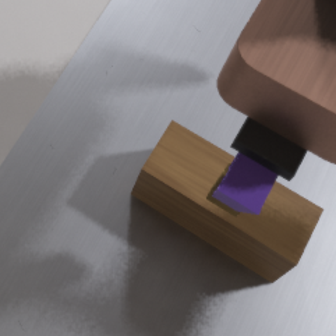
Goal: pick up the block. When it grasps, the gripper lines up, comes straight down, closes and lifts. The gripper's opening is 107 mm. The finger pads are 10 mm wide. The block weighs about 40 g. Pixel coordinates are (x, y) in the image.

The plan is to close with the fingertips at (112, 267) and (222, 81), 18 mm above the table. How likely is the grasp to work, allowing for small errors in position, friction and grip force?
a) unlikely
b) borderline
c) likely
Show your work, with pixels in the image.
Way in: clear.
The fingers overlap it by 15 mm from their tips.
Width at the pads: 27 mm
Once gripped, the pads press on it head-on.
Weight: about 40 g
Center of mass: (222, 201), 26 mm horizontally from the middle of where it's gripped
The pads can hold that.
Answer: c
